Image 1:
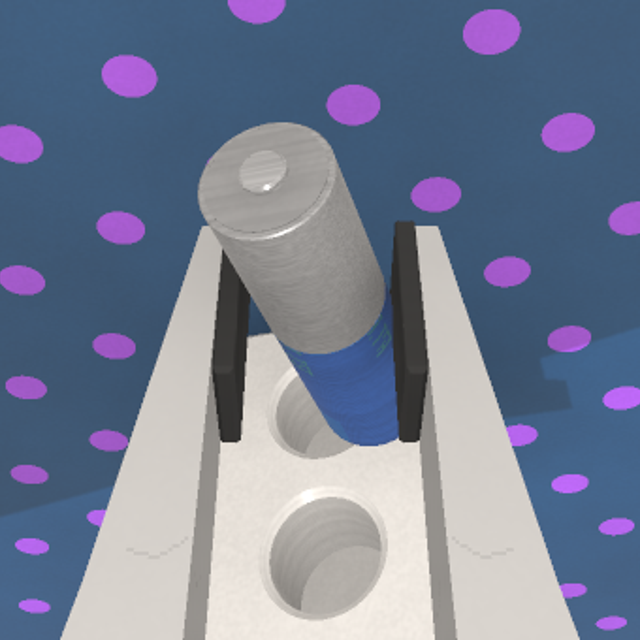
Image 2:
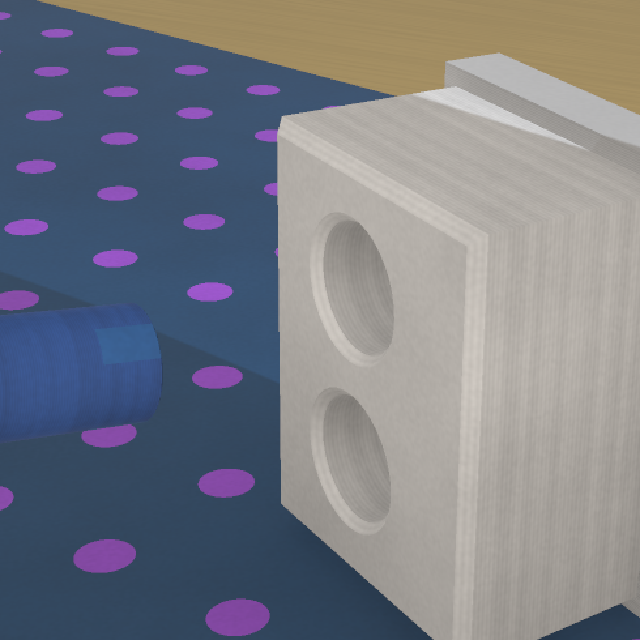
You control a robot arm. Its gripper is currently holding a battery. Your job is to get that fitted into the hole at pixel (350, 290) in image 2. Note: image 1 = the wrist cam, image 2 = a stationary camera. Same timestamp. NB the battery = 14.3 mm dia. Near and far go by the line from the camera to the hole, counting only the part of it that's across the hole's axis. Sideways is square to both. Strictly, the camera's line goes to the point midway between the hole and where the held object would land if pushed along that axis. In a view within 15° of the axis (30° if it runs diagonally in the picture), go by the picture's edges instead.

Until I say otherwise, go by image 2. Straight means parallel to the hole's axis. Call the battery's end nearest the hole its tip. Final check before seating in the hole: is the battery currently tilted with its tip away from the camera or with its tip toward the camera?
It is tilted with its tip 2.6° away from the camera.
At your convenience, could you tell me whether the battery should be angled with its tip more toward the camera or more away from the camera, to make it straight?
Toward
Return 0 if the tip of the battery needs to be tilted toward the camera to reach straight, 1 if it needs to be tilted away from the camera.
0
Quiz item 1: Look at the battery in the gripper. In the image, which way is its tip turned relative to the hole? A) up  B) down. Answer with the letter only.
B
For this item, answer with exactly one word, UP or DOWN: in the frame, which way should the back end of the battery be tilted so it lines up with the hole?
DOWN
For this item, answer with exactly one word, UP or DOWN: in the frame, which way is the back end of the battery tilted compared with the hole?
UP
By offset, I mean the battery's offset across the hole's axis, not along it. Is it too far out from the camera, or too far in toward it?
Too far out from the camera, 16 mm.
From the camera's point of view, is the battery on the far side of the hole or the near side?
The far side
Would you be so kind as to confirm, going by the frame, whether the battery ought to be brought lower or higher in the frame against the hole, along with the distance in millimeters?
Higher, 2 mm
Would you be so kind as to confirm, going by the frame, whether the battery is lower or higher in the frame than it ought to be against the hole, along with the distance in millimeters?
Lower, 2 mm
